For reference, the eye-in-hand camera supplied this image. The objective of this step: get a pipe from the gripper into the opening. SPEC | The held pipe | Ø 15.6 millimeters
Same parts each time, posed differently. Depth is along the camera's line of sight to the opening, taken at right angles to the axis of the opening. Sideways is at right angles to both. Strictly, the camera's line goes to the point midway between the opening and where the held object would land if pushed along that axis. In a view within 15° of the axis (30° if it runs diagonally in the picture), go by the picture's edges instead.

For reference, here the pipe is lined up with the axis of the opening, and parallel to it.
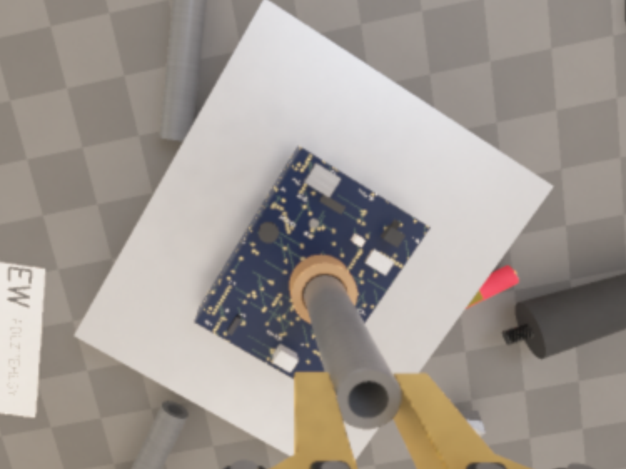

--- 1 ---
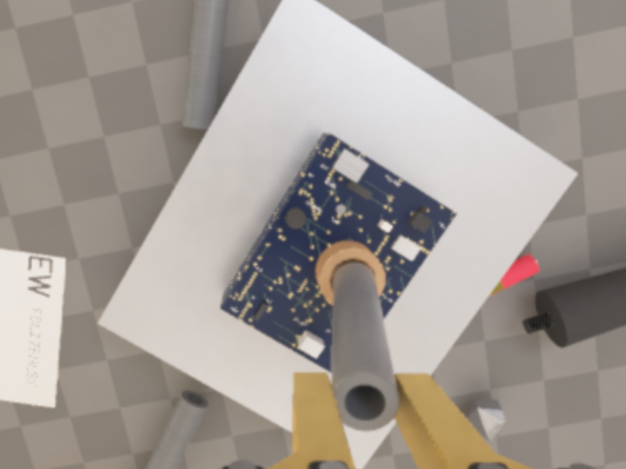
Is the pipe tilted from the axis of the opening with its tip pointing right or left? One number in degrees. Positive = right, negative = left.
8

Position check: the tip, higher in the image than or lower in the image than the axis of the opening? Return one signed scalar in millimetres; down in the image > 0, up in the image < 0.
-0.1

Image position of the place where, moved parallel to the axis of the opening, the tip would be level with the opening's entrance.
(352, 280)

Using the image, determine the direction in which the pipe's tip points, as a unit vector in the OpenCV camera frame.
[0.15, -0.29, 0.95]

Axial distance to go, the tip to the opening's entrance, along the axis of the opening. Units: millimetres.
3.6 mm

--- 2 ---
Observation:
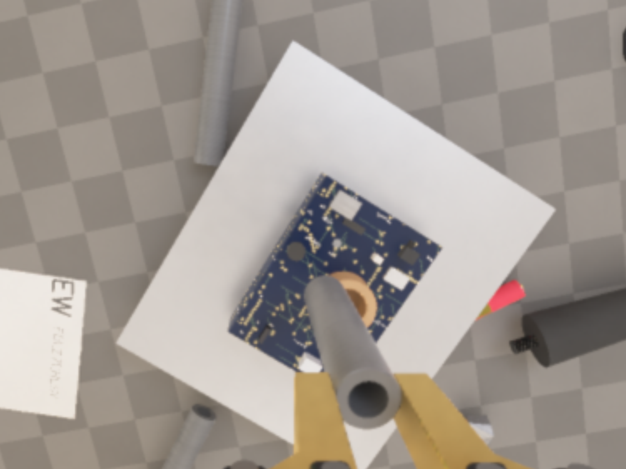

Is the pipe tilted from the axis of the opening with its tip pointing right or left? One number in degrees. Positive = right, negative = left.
-1

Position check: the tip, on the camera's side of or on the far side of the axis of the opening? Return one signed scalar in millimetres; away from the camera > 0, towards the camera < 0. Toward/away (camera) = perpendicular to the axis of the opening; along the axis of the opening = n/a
-15.6

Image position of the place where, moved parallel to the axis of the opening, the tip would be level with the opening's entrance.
(319, 280)

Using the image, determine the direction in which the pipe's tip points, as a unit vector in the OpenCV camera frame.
[0.01, -0.23, 0.97]

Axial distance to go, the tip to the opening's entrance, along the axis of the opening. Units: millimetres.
23.2 mm

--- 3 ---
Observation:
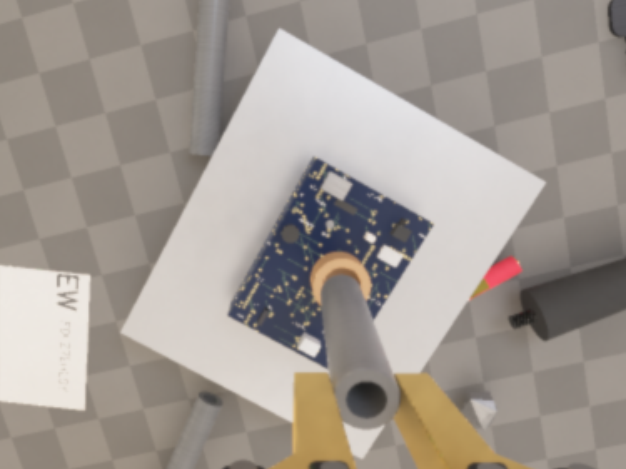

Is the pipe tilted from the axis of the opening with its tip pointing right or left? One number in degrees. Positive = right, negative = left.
3

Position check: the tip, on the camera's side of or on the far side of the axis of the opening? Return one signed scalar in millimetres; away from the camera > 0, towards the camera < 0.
-6.1

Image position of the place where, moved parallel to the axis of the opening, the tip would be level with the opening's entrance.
(332, 275)

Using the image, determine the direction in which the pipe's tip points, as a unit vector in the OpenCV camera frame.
[0.09, -0.23, 0.97]

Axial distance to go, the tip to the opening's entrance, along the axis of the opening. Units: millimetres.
Can't tell exactly from this far: roughly 13 to 39 mm. A closer look would settle it.

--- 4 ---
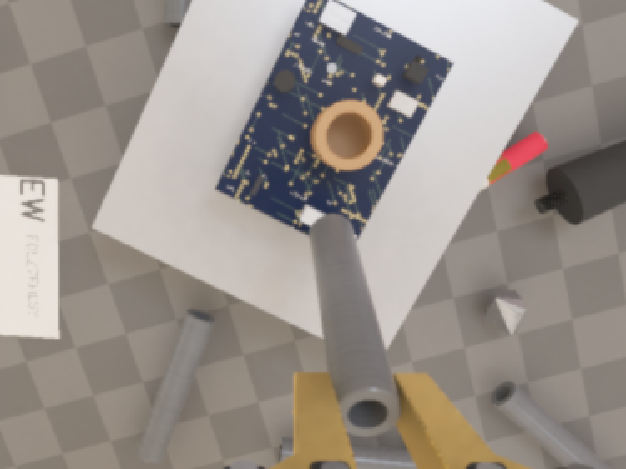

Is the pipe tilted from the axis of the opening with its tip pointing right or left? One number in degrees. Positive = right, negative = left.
1

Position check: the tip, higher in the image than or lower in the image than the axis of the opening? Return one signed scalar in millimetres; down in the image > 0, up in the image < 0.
34.1

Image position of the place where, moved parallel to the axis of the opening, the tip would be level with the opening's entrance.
(328, 229)

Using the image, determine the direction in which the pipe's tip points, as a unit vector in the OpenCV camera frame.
[0.02, -0.53, 0.85]

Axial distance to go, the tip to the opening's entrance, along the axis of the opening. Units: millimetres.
Can't tell exactly when looking along the axis: roughly 0 to 16 mm. A look from the side would help.

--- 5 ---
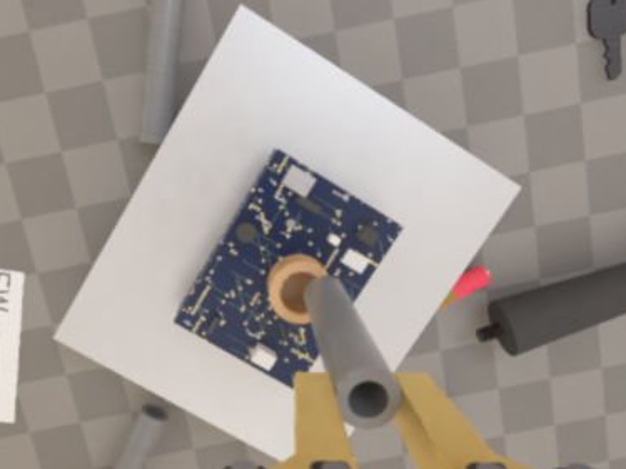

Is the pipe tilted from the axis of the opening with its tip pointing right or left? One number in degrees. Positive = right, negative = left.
2

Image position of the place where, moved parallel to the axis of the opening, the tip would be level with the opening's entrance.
(322, 292)

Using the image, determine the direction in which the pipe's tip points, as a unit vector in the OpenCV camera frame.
[0.01, -0.23, 0.97]

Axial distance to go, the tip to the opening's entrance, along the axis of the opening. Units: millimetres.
5.2 mm

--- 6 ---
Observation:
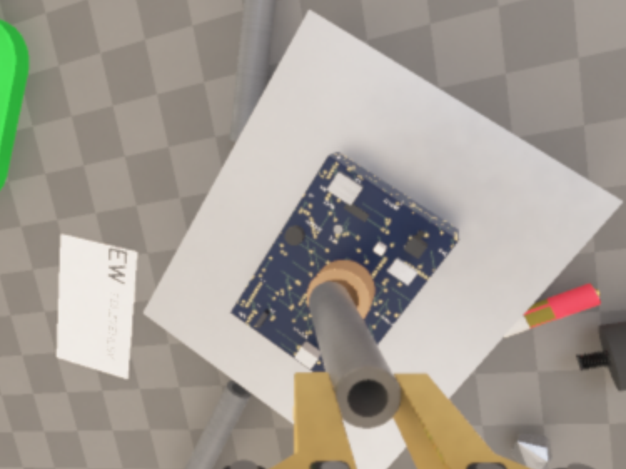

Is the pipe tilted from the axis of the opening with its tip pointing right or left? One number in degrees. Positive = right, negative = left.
-17

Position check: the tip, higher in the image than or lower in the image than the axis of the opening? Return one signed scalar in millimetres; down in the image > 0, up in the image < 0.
-1.9

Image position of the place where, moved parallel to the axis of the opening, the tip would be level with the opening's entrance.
(333, 294)

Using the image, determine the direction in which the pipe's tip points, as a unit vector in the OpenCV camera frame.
[0.03, -0.20, 0.98]

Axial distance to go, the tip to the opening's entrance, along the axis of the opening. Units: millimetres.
8.6 mm

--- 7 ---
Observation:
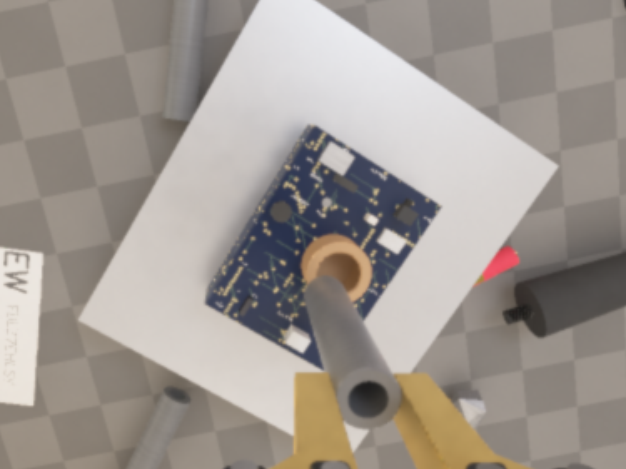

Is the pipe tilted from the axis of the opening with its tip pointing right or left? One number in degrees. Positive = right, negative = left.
3

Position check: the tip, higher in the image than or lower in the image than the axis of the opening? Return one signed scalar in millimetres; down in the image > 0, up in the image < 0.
7.9

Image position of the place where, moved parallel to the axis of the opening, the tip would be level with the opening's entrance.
(324, 294)

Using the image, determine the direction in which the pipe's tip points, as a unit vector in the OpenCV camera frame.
[0.01, -0.23, 0.97]

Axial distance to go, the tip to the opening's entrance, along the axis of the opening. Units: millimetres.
1.4 mm
